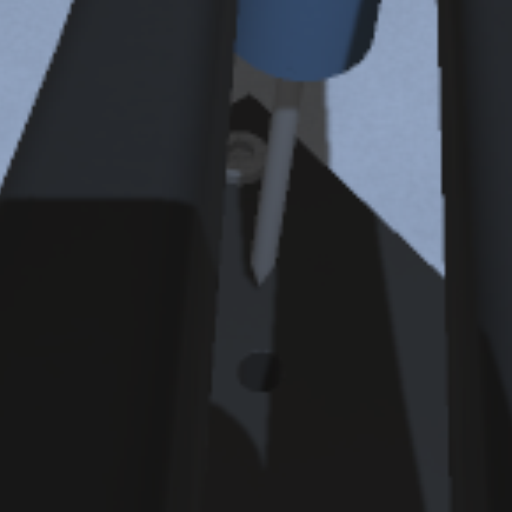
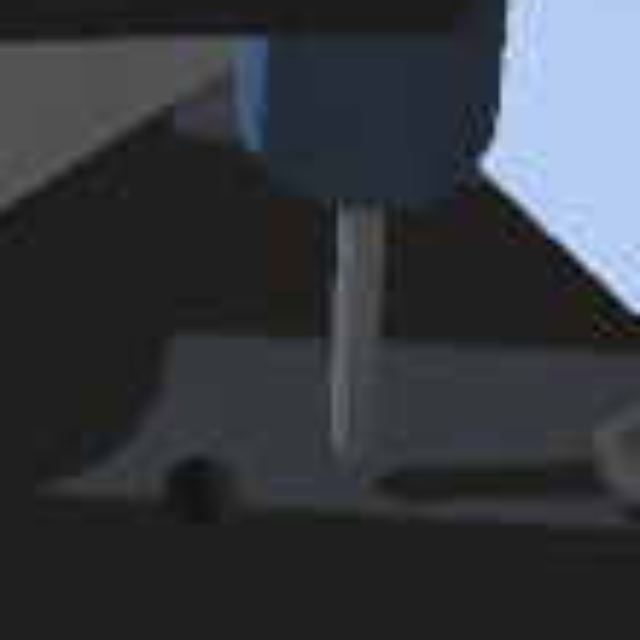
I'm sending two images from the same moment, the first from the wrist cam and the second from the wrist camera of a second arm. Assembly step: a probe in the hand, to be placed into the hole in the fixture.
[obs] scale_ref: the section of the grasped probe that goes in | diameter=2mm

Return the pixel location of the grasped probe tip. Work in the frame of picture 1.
[259, 283]
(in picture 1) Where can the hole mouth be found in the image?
[261, 370]
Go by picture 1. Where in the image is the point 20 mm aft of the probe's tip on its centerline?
[285, 115]
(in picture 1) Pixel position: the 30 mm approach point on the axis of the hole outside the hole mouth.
[272, 113]
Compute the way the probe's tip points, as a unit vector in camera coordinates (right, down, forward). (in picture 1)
[-0.13, 0.77, 0.63]
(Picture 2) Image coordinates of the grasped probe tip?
[350, 467]
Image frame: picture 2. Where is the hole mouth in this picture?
[203, 489]
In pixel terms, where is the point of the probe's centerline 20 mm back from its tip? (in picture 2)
[361, 230]
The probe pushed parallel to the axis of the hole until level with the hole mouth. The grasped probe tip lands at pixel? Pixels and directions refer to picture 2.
[350, 488]
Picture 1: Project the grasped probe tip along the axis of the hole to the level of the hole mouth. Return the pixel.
[258, 297]
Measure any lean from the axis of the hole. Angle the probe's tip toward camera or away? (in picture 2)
toward
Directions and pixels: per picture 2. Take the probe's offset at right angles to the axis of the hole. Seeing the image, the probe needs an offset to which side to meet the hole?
The left
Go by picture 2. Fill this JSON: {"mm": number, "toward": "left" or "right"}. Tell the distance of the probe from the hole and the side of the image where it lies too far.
{"mm": 7, "toward": "right"}
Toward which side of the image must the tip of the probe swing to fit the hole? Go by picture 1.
Right
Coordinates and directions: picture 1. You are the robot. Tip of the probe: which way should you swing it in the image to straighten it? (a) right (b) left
a
